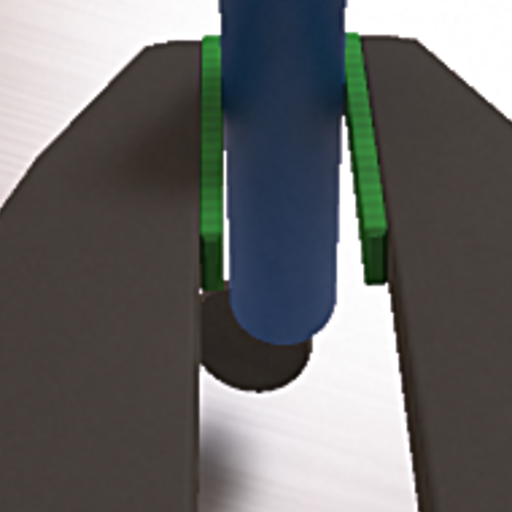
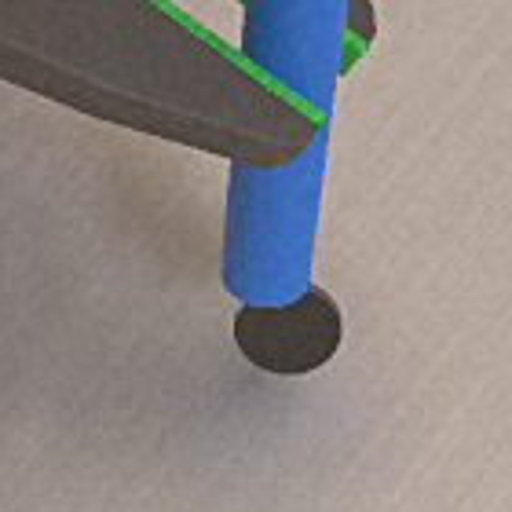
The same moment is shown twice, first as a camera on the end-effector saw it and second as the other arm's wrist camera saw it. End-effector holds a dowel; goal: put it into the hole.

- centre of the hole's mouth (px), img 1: (250, 333)
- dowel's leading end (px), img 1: (283, 295)
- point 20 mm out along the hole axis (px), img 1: (304, 198)
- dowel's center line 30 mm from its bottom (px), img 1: (282, 72)
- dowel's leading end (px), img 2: (265, 273)
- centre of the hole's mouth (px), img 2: (287, 325)
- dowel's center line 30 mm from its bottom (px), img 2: (291, 43)
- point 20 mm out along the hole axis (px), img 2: (291, 224)
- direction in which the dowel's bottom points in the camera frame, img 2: [-0.01, 0.70, 0.71]
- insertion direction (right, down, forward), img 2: [0.06, 0.53, 0.84]
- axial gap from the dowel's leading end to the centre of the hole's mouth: 10 mm
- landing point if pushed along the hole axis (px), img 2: (264, 321)
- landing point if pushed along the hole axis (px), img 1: (257, 358)
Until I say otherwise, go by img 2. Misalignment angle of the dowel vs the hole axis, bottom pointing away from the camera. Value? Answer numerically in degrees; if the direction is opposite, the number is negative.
-13
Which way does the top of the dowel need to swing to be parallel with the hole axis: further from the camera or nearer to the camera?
nearer
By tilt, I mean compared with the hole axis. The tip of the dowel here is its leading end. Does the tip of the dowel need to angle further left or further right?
Further right
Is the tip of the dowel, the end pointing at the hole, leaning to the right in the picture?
No
